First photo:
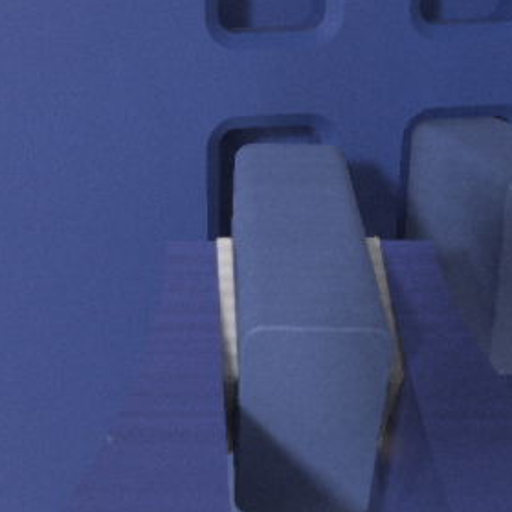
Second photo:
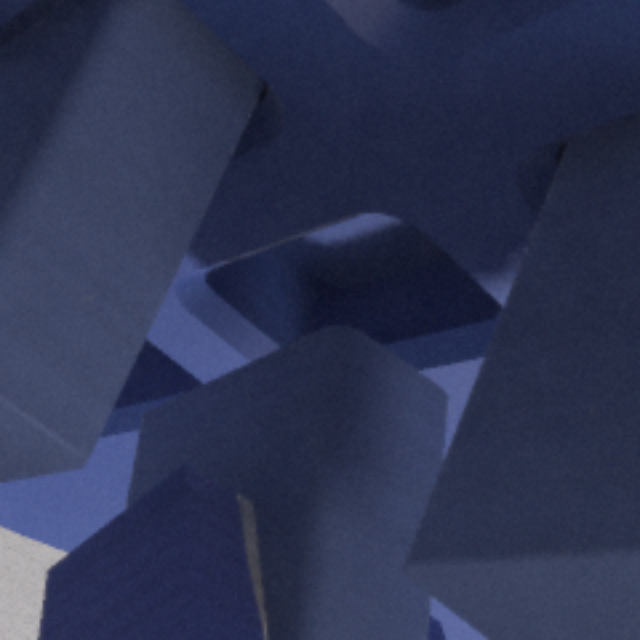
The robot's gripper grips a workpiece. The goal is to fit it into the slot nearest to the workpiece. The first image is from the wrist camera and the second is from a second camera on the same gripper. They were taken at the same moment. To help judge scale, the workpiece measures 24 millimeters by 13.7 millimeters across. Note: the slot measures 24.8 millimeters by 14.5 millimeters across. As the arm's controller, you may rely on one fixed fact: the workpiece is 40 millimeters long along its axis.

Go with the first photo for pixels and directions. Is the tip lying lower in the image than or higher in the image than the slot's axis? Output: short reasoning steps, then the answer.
Tip at x=284, y=227, slot at x=272, y=216
Gap along the axis ≈ 9.2 mm
Pushed straight in, it lands at x=271, y=208
Its miss has a component of 7.9 px toward the top of the picture
Scale that way ≈ 6.85 px/mm
Offset = 7.9 / 6.85 = 1.2 mm
Answer: Higher
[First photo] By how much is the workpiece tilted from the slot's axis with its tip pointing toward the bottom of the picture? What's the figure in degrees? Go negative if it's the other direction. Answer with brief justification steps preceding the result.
Tip at x=284, y=227
30 mm back along its center line: x=301, y=368
If it were straight, that would be at x=341, y=312
The difference has a component of 59.0 px toward the bottom of the picture
At about 8.95 px/mm, that's 59.0 / 8.95 = 6.6 mm
Its tail end leans asin(6.6 / 30) = 13° that way, so its tip points toward the top of the picture
Answer: -13
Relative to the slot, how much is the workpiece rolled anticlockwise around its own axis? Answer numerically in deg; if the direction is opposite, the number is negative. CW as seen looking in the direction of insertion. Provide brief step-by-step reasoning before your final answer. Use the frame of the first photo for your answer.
Across its tip, its midline runs from x=232, y=226 to x=336, y=228
Matched to the slot, that would run from x=232, y=227 to x=336, y=227
So it's rolled about 1° clockwise
Answer: -1
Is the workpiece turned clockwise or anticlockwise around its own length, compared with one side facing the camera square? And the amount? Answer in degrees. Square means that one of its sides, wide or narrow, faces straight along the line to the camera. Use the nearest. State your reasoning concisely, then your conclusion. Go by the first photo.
Across its tip, its midline runs from x=232, y=226 to x=336, y=228
Square to the camera, that would run from x=232, y=234 to x=336, y=220
So it's rolled about 10° clockwise
Answer: Clockwise, 10 degrees
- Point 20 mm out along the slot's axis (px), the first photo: x=302, y=262
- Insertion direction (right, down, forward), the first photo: [-0.05, -0.34, 0.94]
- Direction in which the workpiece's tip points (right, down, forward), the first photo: [0.07, -0.54, 0.84]
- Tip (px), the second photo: x=287, y=407
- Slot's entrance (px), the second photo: x=335, y=313
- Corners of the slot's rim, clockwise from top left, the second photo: x=185, y=293, x=388, y=224, x=507, y=335, x=294, y=382
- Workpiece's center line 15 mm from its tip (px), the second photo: x=265, y=569
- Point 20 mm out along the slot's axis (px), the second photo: x=248, y=517
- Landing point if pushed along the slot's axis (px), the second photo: x=326, y=316
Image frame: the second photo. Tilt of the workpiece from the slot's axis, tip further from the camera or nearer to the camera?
Further
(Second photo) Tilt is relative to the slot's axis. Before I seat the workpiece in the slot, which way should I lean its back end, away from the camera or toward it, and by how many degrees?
Away from the camera, by 6 degrees.
